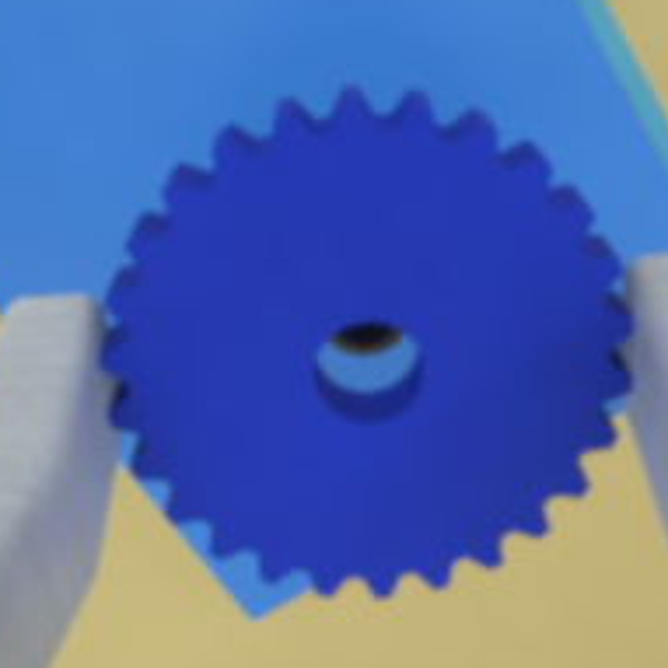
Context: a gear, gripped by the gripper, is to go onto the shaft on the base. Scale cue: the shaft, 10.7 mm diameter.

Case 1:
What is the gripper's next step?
It's lined up and straight, so push it straight on.
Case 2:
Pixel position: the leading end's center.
(366, 344)
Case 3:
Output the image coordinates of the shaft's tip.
(364, 317)
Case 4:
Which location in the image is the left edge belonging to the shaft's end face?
(332, 319)
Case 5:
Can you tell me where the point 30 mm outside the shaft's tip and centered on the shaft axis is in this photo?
(373, 432)
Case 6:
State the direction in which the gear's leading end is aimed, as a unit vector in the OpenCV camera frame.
[-0.03, -0.43, 0.90]
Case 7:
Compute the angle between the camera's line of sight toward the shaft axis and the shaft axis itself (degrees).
20 degrees
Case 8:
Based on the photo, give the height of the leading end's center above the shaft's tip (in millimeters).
8 mm
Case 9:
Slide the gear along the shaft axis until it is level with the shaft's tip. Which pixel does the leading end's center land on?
(364, 317)
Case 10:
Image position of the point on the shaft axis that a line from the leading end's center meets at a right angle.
(366, 343)
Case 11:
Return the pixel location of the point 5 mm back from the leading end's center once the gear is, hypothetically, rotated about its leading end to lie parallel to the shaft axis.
(367, 362)
